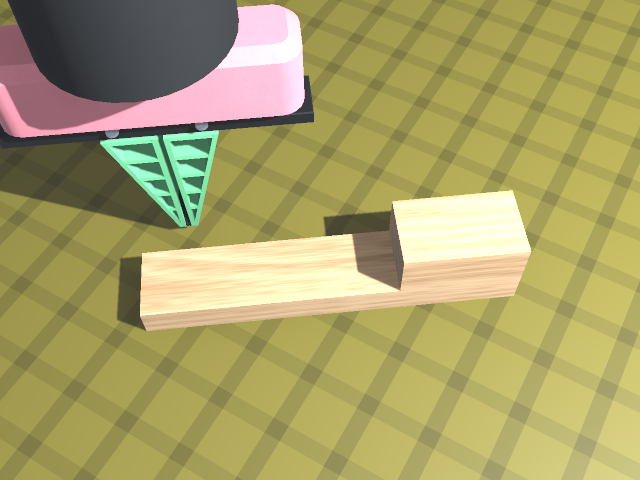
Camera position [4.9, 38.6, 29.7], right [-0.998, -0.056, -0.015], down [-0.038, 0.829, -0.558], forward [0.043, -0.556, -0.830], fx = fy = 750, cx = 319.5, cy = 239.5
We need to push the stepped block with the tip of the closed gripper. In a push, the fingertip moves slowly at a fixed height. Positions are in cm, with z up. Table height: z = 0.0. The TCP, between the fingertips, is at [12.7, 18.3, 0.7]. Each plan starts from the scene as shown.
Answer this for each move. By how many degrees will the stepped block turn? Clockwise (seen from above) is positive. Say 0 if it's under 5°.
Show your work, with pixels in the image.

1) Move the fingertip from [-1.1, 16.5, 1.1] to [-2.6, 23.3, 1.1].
Center of mass: [369, 263]
Path: [481, 196] to [526, 323]
Looking along the push, its line passes 6.0 cm left of the center of mass.
Pushing on the left turns it clockwise.
Answer: 33

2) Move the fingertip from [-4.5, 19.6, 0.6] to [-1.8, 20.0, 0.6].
Center of mass: [369, 263]
Path: [558, 259] to [500, 264]
Looking along the push, its line passes 0.2 cm left of the center of mass.
That leaves almost no lever to turn it.
Answer: 0

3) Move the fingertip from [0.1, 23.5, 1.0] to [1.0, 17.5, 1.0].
Center of mass: [369, 263]
Path: [462, 326] to [436, 213]
Looking along the push, its line passes 3.6 cm right of the center of mass.
Pushing on the right turns it counterclockwise.
Answer: -29

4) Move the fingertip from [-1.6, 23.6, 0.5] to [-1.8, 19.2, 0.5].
Center of mass: [369, 263]
Path: [500, 337] to [497, 251]
Looking along the push, its line passes 5.8 cm right of the center of mass.
Pushing on the right turns it counterclockwise.
Answer: -17

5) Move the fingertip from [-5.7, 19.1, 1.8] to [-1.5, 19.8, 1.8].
Center of mass: [369, 263]
Path: [590, 237] to [495, 246]
The line of the push goes through the center of mass.
That leaves almost no lever to turn it.
Answer: 0
